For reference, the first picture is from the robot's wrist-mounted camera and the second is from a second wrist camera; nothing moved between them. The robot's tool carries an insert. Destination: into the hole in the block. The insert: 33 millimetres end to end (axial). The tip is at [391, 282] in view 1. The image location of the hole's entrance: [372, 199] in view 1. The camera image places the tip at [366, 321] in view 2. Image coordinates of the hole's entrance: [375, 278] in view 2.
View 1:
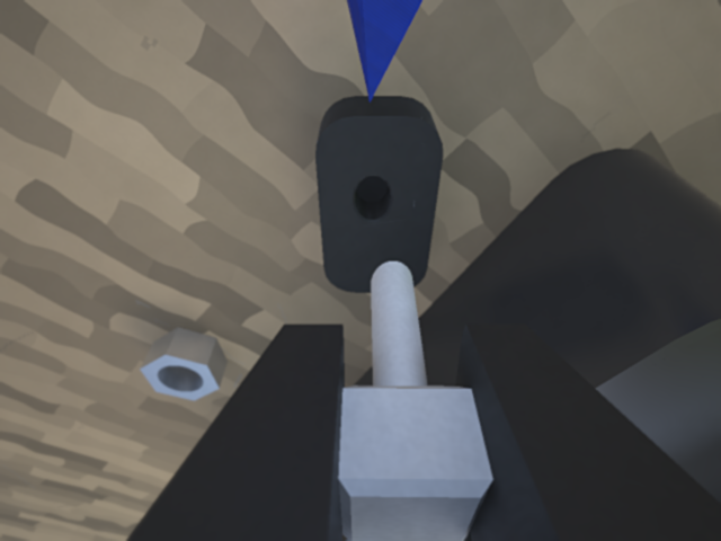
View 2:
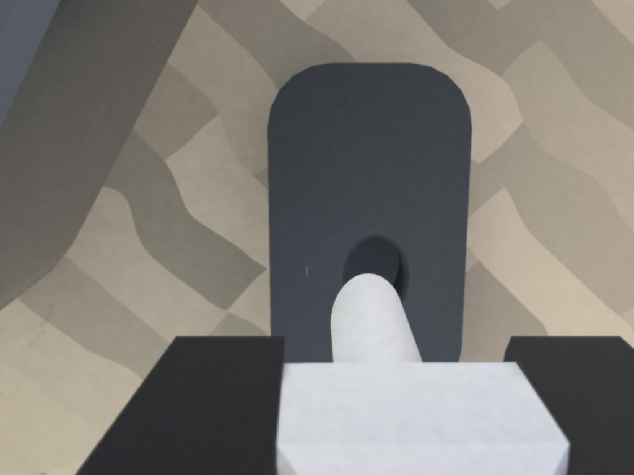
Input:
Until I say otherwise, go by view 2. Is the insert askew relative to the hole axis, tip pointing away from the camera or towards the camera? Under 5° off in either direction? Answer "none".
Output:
none
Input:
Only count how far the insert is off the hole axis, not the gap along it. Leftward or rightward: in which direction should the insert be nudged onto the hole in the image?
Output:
Rightward
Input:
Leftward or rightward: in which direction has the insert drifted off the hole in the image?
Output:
Leftward
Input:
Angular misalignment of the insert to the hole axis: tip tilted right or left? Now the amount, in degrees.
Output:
0°
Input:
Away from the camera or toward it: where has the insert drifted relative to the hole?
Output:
Toward it
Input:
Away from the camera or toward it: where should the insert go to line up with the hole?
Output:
Away from it
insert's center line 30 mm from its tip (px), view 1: [407, 483]
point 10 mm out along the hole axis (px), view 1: [374, 229]
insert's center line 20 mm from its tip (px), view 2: [390, 434]
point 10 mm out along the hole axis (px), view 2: [383, 305]
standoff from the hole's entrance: 21 mm
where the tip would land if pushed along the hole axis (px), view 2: [354, 259]
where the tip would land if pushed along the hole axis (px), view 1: [385, 209]
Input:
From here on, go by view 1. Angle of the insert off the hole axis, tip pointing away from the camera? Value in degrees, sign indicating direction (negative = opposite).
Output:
1
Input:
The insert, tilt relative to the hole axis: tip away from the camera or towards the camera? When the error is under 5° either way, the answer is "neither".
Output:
neither
